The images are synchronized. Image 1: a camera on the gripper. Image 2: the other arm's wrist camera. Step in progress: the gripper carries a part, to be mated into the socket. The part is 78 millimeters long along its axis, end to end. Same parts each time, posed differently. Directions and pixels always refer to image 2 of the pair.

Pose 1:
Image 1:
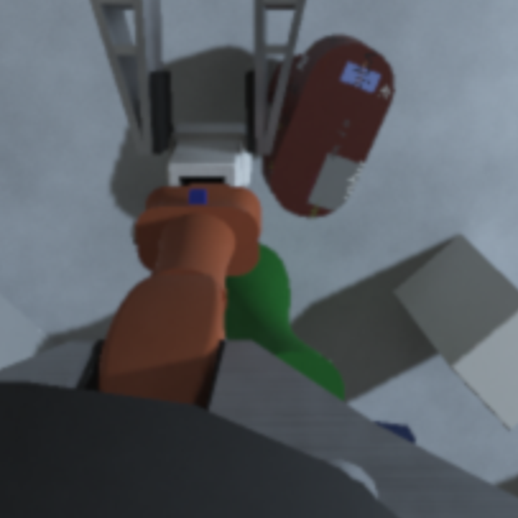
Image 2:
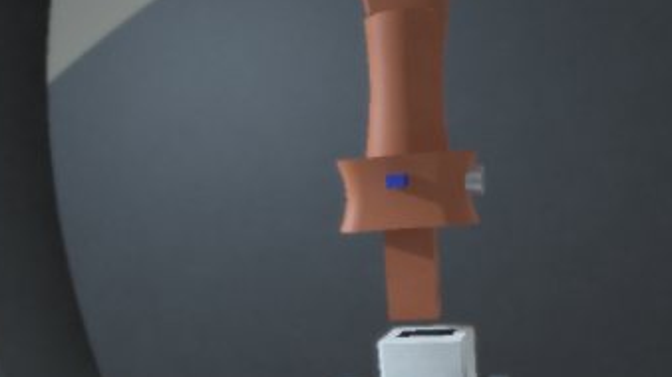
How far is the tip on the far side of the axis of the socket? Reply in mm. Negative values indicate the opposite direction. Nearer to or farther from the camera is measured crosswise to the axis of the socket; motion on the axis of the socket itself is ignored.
0.4
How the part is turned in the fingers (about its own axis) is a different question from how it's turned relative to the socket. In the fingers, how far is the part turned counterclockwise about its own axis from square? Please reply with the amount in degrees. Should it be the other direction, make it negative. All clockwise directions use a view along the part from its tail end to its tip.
0

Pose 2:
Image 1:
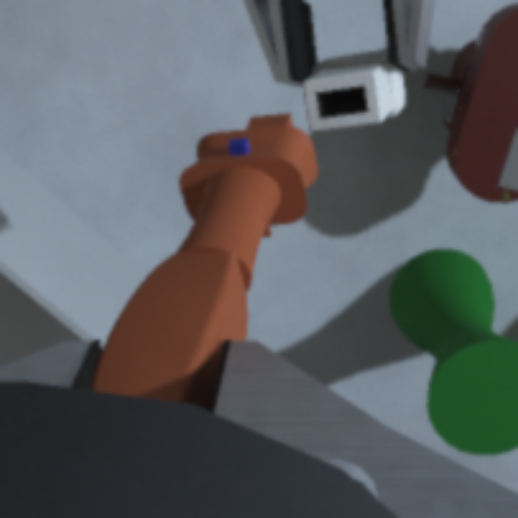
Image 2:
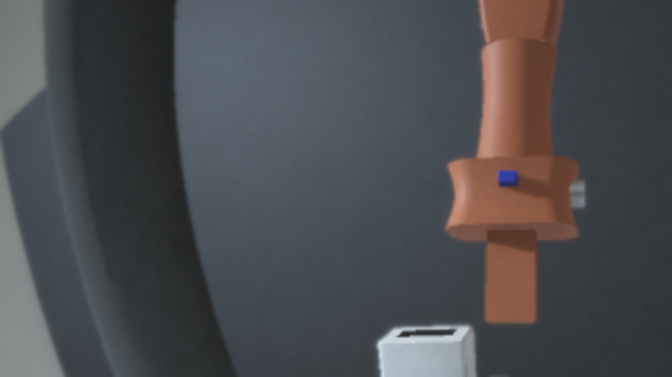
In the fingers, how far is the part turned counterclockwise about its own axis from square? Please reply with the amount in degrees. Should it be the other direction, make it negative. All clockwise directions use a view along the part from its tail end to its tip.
11

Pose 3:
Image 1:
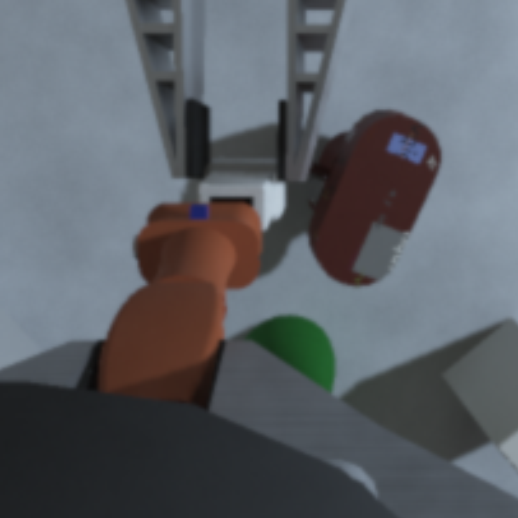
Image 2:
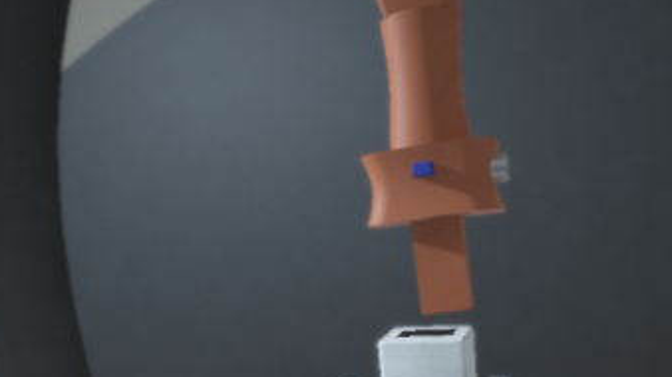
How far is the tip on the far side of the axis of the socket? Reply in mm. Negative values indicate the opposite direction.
-0.8
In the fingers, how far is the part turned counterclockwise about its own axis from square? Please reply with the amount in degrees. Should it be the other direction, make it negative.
0

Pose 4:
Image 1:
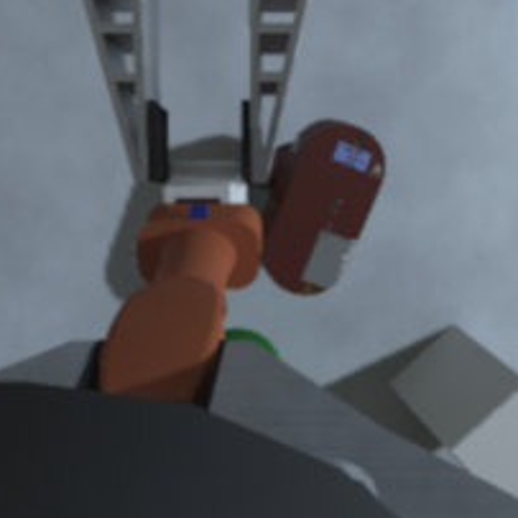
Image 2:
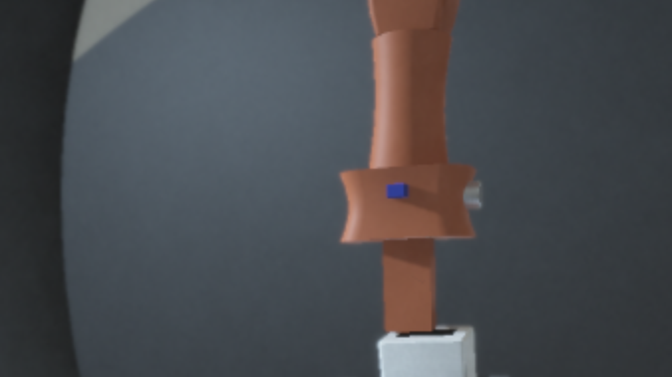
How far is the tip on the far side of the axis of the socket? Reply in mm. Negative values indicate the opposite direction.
0.9
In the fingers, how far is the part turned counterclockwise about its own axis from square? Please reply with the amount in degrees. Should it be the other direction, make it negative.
0

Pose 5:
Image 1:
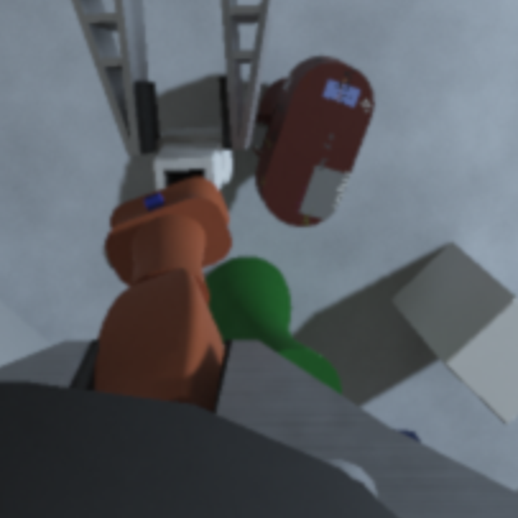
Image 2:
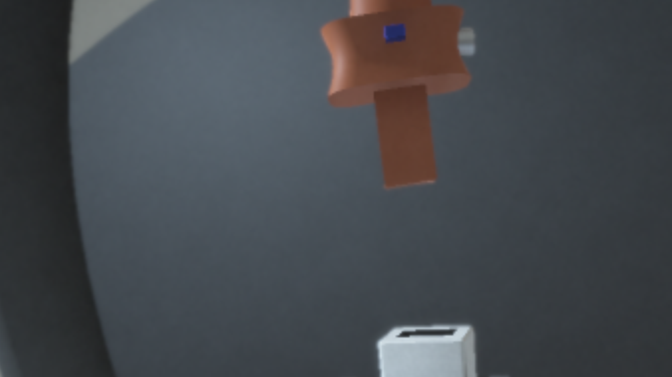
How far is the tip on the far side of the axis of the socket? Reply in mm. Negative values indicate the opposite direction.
-3.2
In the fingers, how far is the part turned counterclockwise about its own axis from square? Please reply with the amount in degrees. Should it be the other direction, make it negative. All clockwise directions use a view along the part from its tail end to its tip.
19
